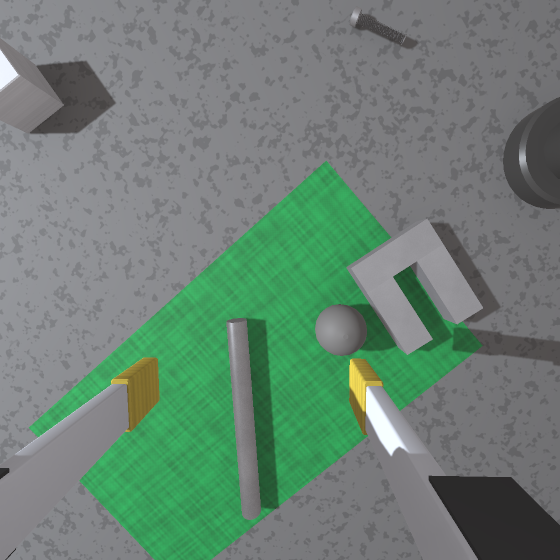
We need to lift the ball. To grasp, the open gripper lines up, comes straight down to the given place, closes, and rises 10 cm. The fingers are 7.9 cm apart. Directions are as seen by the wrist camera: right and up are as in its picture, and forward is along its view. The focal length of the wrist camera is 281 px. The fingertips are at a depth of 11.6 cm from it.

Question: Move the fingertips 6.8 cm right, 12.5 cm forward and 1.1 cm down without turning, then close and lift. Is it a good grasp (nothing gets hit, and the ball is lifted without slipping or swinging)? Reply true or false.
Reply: true
